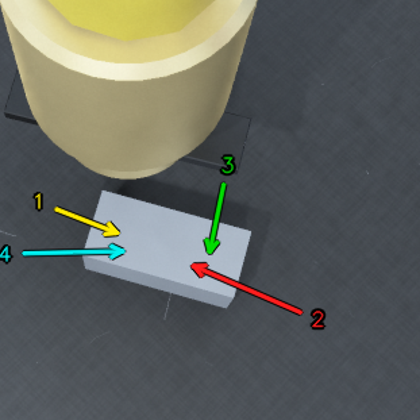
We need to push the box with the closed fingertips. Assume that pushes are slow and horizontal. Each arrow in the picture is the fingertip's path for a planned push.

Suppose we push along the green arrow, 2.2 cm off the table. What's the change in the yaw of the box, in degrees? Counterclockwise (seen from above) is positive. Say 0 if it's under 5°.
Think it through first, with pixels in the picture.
The push goes from (223, 184) to (209, 251).
In the picture, it goes mostly down.
The center of mass is at (165, 250). Projected to the push's height, it's at (166, 245).
The push's line passes right of the center of mass.
Pushing down, right of the center of mass, turns it clockwise.
Answer: -20
